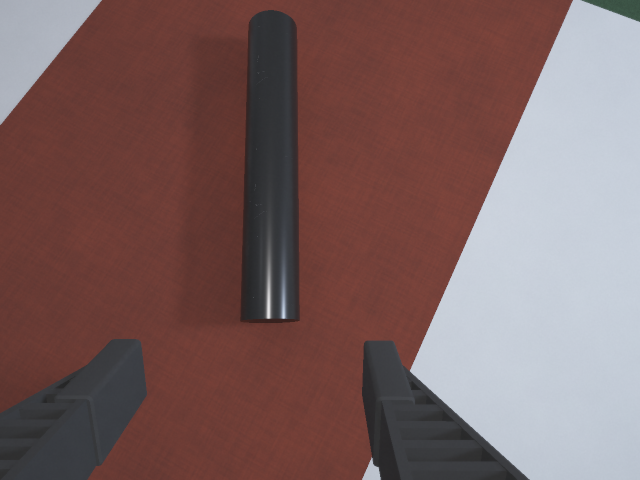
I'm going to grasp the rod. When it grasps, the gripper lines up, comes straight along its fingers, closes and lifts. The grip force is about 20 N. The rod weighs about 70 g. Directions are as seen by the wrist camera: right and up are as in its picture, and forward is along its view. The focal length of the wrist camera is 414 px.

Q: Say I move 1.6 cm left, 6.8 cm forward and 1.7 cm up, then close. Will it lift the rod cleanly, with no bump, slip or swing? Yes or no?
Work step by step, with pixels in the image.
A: Open fingertips: (173, 282) and (311, 282)
Their height above the table: 1.2 cm
Way in: clear.
The fingers overlap it by 2.0 cm from their tips.
Width at the pads: 2.5 cm
Once gripped, the pads press on it head-on.
Weight: about 70 g
Center of mass: (271, 160)
The pads can hold that.
Answer: Yes
